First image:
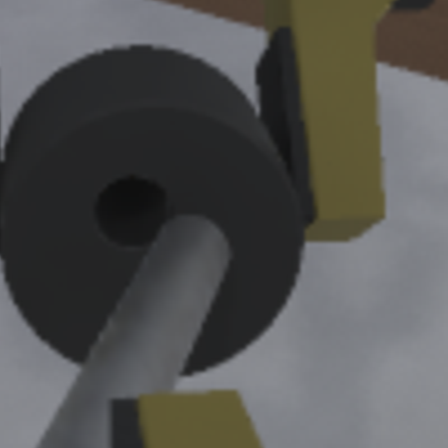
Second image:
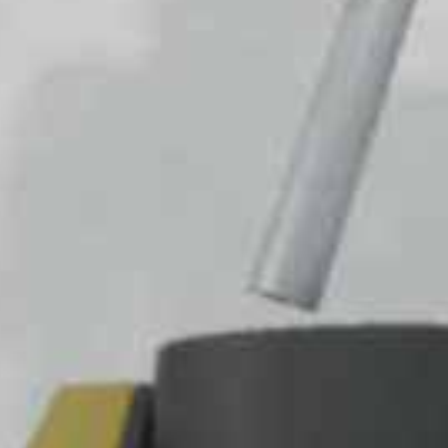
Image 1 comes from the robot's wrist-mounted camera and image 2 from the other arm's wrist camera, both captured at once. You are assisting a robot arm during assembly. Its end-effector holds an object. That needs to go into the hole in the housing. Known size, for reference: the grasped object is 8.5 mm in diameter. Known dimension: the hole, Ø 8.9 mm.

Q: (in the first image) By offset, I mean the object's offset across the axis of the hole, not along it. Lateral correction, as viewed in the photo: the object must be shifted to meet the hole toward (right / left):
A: Left
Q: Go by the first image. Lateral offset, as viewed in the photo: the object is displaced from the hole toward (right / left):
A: Right
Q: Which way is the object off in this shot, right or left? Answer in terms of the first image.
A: It's off to the right.
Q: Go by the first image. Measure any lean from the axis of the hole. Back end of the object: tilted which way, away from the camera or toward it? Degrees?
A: Toward the camera, 5.5°
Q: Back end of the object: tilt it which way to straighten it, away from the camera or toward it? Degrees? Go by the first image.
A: Away from the camera, 5.5°
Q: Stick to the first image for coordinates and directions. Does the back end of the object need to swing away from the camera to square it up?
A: Yes
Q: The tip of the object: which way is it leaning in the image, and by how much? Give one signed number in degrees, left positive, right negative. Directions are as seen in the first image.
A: -20.1°
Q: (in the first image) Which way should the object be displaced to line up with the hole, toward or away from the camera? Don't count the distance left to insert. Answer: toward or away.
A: toward
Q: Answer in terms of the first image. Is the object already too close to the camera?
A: No
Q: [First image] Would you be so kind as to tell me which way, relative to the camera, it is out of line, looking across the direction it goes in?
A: Away from the camera
